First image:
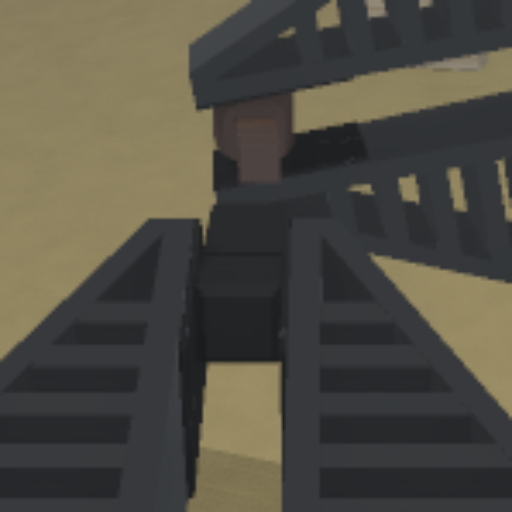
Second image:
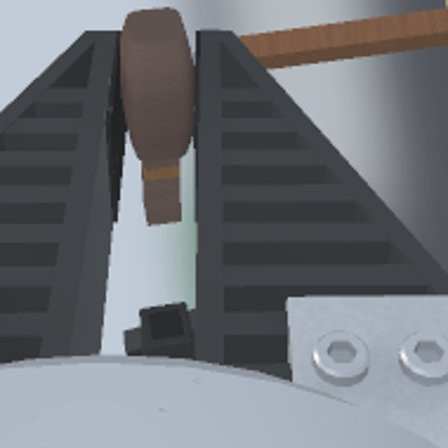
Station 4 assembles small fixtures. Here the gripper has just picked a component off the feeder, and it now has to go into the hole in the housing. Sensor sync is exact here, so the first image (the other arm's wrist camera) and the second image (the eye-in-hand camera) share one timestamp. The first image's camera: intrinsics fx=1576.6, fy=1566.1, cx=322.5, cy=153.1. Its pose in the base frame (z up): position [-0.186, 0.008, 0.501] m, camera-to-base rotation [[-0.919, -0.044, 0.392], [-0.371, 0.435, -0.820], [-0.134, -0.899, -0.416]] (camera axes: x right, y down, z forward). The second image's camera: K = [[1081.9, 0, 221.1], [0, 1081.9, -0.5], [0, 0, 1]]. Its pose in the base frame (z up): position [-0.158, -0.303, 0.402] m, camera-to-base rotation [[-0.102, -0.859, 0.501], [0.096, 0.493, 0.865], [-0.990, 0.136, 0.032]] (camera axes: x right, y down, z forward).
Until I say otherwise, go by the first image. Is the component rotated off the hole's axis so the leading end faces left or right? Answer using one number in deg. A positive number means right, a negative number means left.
4
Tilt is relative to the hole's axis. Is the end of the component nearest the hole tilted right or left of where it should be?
right
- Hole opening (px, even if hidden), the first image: (249, 238)
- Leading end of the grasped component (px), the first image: (259, 163)
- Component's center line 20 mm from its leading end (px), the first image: (254, 121)
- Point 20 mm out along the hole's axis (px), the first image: (257, 180)
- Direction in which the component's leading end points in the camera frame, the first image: [0.07, 0.28, -0.96]
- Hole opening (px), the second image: (166, 323)
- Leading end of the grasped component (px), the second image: (162, 212)
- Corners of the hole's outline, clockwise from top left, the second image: (147, 312), (179, 307), (184, 334), (152, 339)
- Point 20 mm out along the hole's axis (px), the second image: (163, 242)
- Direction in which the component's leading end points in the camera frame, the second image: [0.00, 0.84, 0.54]
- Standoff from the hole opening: 26.8 mm
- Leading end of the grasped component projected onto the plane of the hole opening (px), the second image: (166, 323)
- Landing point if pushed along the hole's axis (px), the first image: (249, 238)
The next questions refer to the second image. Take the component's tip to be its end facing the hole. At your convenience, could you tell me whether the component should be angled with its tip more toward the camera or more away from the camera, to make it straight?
Away
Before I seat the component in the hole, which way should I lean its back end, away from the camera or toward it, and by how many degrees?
Toward the camera, by 4 degrees.
